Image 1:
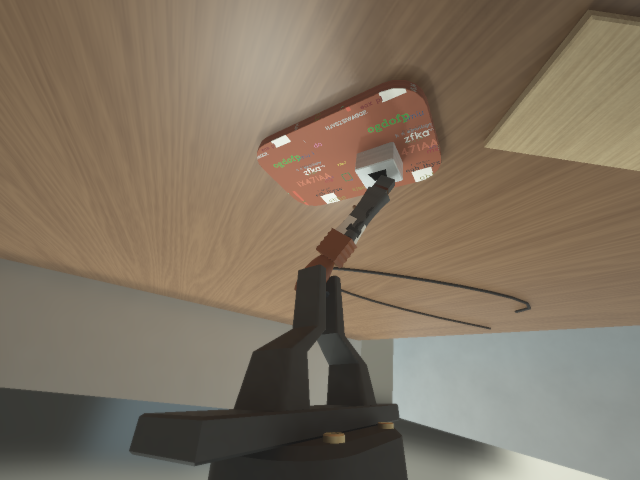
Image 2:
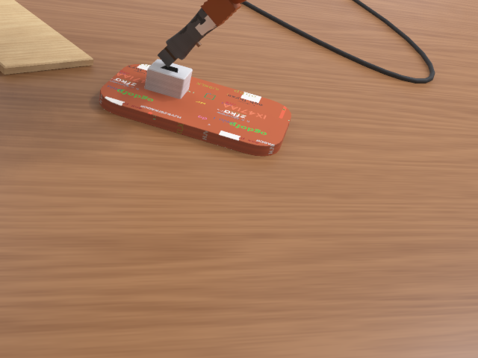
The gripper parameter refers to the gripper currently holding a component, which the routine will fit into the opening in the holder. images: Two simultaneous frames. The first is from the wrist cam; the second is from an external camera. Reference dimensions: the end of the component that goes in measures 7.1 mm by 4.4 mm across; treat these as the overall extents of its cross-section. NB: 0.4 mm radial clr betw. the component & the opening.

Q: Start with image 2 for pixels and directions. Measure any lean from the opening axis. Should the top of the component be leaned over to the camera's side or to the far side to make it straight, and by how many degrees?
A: To the far side, 14 degrees.
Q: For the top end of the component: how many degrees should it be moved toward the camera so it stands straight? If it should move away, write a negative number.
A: -14°
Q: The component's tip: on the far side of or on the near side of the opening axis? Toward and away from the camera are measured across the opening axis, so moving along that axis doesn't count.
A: far side
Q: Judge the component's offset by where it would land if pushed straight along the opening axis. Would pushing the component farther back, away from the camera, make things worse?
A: Yes
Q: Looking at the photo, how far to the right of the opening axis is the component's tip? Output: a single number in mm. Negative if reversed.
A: -3.2
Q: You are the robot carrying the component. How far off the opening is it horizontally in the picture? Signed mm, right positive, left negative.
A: -3.2 mm
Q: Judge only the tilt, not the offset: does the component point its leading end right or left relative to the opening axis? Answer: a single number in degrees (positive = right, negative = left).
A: -31
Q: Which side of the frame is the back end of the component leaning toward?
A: Right
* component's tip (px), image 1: (389, 180)
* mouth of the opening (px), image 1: (378, 175)
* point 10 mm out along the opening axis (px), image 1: (377, 194)
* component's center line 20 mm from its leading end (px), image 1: (361, 216)
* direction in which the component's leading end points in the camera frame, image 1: [0.62, -0.77, 0.15]
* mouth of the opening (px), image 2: (170, 68)
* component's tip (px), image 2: (164, 60)
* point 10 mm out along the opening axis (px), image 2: (174, 47)
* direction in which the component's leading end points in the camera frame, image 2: [-0.68, 0.51, 0.52]
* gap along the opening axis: 2.0 mm
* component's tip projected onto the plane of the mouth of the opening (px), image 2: (163, 64)
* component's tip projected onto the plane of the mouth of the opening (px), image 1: (389, 176)
